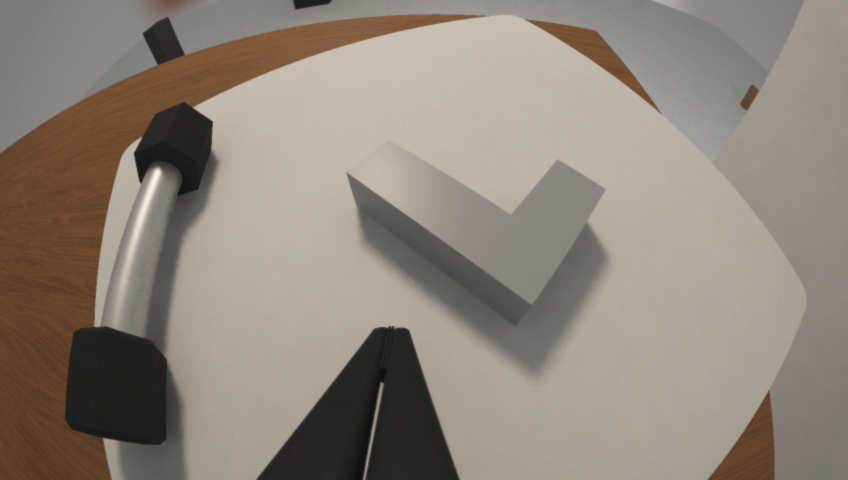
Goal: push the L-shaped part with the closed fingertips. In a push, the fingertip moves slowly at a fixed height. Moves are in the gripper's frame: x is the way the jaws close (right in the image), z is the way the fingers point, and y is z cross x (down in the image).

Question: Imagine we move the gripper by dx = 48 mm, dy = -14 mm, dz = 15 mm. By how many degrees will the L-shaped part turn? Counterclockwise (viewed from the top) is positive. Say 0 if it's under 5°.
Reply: 16
